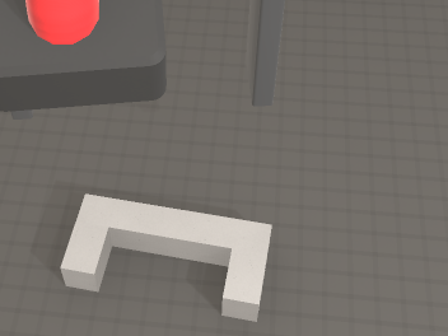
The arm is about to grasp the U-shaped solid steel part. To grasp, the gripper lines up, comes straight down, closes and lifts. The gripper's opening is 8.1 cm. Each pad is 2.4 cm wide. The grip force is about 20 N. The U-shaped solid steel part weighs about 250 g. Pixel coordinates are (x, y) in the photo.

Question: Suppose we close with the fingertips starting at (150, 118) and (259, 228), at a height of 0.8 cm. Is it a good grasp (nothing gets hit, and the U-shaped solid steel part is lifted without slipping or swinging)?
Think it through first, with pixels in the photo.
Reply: Way in: a finger hits the U-shaped solid steel part at (242, 234).
Answer: No.
